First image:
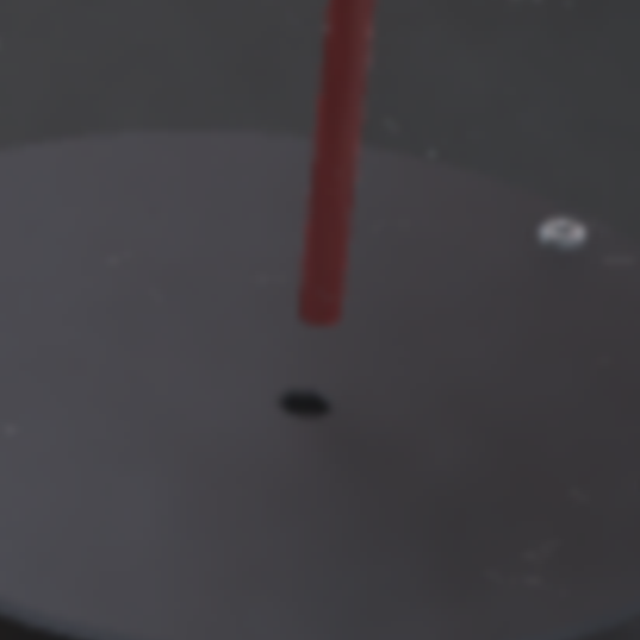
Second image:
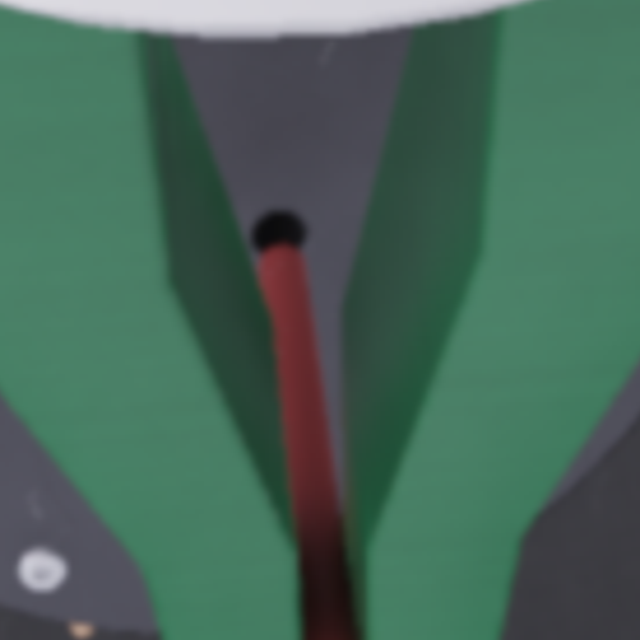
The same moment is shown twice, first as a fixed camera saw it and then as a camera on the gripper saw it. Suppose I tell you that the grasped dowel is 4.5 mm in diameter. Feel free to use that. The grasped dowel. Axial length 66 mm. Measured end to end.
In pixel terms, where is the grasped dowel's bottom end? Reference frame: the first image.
(318, 318)

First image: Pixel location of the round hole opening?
(305, 402)

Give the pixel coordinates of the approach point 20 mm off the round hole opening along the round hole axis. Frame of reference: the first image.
(323, 229)

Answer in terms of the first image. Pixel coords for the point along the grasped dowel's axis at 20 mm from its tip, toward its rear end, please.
(337, 141)

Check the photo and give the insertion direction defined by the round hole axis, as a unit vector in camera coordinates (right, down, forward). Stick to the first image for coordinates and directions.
[-0.02, 0.88, 0.48]

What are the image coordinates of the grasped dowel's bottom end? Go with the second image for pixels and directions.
(282, 265)

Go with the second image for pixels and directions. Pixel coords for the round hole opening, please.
(279, 237)

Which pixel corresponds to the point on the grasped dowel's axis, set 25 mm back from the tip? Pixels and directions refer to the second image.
(300, 412)

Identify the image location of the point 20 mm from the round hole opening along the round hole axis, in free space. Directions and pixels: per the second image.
(292, 344)

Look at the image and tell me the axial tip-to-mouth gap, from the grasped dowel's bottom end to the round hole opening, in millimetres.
8.9

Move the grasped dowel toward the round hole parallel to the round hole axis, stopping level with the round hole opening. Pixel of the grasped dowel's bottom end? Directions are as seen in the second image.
(276, 220)

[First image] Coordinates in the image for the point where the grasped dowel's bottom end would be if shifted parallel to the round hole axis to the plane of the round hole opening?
(310, 394)

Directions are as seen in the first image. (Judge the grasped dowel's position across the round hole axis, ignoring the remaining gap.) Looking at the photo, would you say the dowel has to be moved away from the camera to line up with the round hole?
No

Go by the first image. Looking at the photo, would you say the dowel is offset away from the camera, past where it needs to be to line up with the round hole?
Yes

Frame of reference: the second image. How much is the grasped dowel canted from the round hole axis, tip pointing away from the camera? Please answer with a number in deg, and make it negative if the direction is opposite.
0

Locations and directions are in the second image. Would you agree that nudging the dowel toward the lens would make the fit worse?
Yes
